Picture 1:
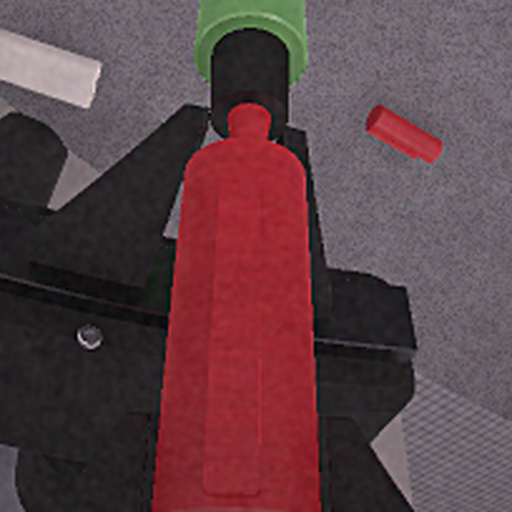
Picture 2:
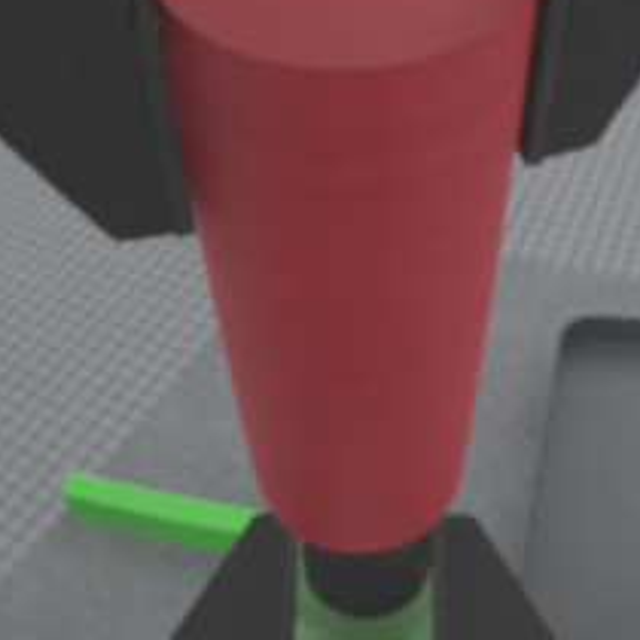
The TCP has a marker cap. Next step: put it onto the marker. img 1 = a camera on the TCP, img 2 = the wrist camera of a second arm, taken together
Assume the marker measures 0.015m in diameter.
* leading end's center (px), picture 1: x=245, y=177
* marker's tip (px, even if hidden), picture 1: x=247, y=165
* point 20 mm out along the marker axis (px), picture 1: x=245, y=264
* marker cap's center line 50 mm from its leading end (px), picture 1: x=237, y=476
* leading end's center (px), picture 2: x=358, y=460
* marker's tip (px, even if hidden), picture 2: x=363, y=472
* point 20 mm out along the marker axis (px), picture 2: x=360, y=370
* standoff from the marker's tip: 2.9 mm
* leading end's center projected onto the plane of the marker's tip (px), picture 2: x=358, y=472
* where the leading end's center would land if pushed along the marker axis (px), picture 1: x=245, y=164
